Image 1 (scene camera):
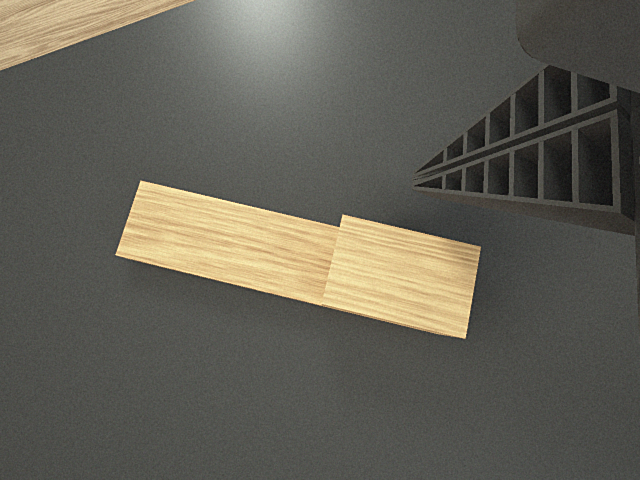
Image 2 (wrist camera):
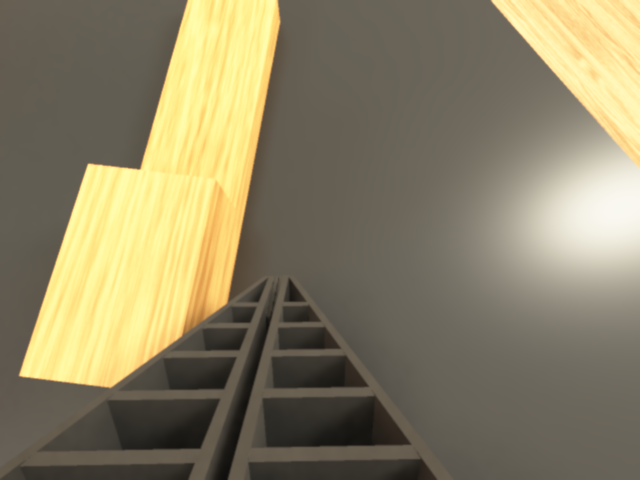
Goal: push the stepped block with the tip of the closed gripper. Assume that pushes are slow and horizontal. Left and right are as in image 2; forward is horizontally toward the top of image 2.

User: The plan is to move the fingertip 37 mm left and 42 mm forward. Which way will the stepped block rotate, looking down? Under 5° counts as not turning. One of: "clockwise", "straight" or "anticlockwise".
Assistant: straight
